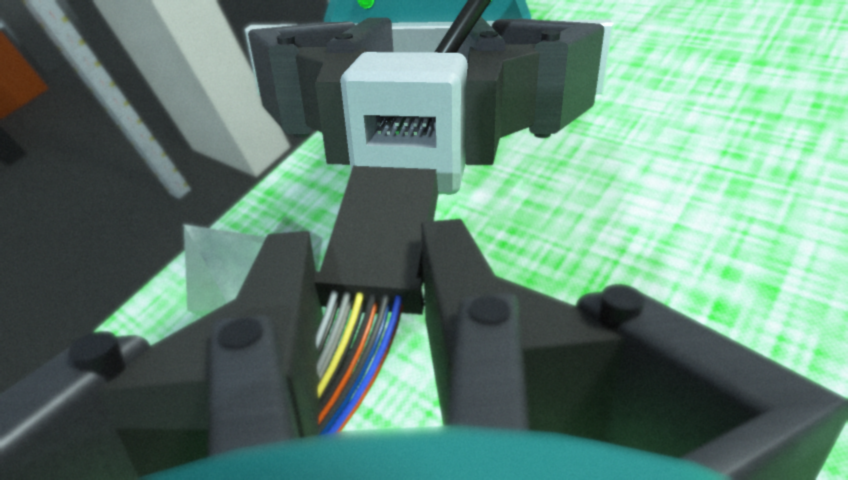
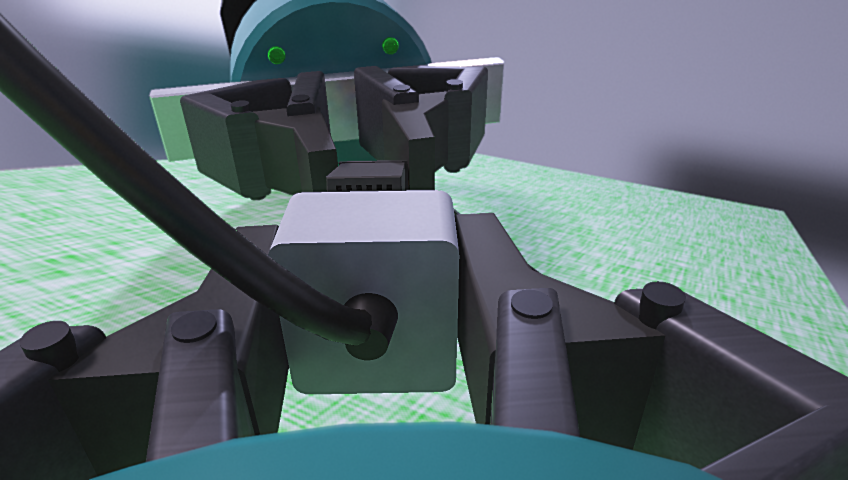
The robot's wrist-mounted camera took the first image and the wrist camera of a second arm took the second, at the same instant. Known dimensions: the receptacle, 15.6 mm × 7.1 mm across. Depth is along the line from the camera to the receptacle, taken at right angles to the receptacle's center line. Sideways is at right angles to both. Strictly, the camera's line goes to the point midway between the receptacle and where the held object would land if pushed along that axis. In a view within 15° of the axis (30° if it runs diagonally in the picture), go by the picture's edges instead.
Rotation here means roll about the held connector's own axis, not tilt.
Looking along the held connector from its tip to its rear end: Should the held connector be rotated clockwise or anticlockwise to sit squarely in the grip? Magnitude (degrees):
4.9° anticlockwise
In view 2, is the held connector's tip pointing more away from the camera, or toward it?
Toward
